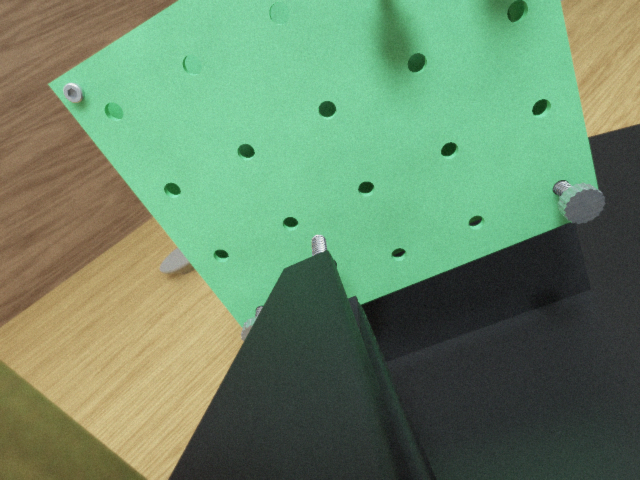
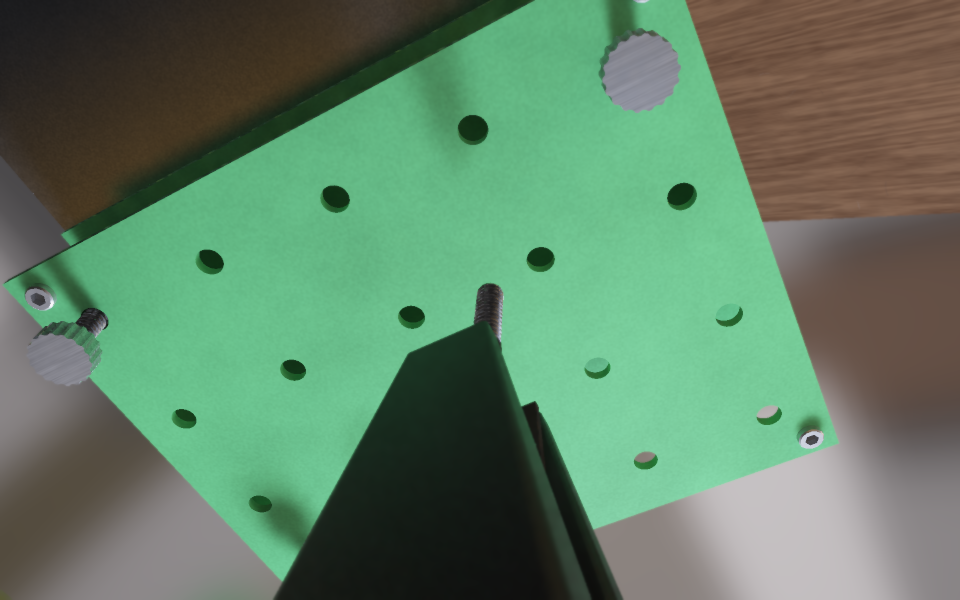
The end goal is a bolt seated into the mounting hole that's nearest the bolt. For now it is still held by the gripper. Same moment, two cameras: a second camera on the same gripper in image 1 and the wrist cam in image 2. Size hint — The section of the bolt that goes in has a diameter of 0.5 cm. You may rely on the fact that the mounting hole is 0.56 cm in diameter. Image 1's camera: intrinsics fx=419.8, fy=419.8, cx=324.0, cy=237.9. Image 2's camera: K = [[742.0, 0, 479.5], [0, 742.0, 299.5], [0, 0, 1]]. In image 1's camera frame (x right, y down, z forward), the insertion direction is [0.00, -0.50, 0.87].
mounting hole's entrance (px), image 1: [290, 223]
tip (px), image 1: [318, 240]
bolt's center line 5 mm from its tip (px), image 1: [319, 248]
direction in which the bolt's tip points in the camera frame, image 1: [-0.06, -0.47, 0.88]
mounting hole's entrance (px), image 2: [540, 259]
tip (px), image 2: [490, 293]
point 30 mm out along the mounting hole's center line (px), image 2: [553, 342]
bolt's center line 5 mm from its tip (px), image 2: [489, 308]
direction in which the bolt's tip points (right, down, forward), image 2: [0.06, -0.52, 0.85]
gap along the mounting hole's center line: 13 mm
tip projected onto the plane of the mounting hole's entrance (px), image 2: [489, 261]
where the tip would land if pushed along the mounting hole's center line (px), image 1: [319, 222]
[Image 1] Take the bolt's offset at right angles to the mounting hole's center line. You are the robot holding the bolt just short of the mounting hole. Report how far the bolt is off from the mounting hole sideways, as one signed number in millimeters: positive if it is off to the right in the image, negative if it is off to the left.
+10 mm
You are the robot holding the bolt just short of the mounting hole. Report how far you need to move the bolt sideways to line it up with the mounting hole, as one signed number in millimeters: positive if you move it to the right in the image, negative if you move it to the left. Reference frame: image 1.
-10 mm
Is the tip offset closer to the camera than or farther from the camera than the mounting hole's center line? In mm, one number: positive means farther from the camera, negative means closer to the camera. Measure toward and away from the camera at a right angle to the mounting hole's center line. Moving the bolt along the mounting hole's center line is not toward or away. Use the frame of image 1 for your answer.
-1
